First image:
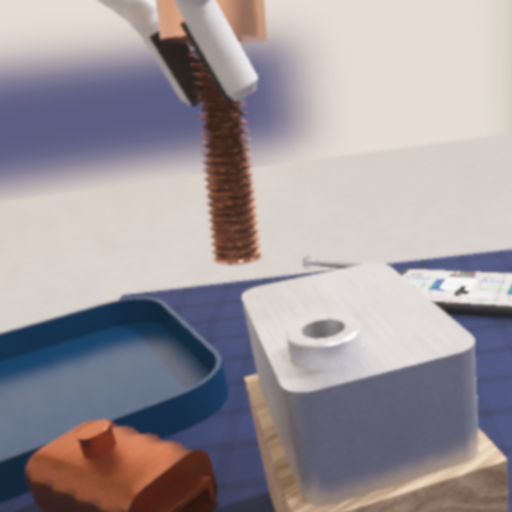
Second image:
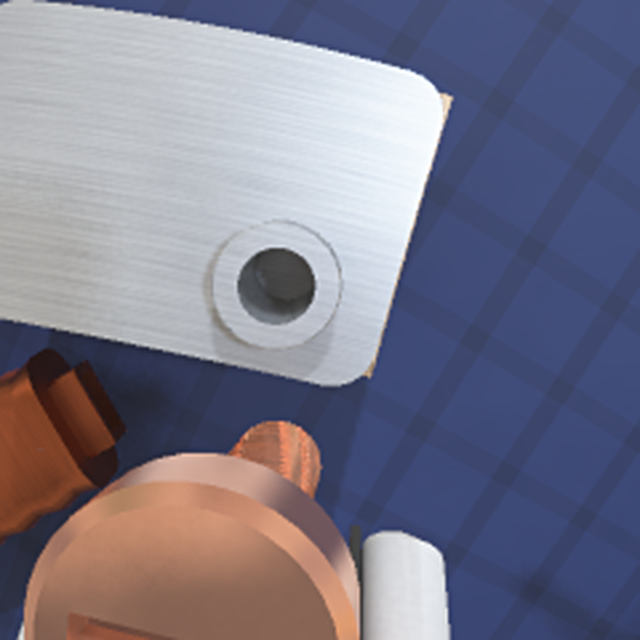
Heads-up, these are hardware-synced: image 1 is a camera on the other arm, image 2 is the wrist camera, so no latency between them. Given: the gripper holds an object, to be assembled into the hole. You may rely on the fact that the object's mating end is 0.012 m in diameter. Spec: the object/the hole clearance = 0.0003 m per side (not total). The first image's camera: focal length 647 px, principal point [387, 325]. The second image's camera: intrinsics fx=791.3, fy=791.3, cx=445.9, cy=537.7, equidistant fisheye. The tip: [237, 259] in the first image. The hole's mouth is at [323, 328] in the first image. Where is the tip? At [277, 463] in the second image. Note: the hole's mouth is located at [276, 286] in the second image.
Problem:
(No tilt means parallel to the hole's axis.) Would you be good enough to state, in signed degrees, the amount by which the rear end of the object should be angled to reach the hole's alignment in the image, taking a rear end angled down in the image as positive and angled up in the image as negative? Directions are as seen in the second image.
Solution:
+6.7°

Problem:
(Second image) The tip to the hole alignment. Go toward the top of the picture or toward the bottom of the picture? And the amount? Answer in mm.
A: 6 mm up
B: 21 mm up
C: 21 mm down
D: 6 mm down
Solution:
B

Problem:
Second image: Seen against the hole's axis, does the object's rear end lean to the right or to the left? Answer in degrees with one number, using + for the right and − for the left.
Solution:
-2.3

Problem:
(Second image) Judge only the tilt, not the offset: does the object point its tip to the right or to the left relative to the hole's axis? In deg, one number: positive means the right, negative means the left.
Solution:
2.3
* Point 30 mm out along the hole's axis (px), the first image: [307, 224]
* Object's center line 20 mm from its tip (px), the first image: [228, 176]
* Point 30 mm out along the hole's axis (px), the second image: [260, 311]
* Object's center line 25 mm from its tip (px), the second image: [251, 514]
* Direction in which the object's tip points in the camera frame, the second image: [-0.10, -0.30, 0.95]
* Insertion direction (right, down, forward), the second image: [-0.14, -0.41, 0.90]
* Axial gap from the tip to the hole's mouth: 27 mm
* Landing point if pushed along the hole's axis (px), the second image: [286, 411]
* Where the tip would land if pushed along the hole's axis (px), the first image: [256, 354]

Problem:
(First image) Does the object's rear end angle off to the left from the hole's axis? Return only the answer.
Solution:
No
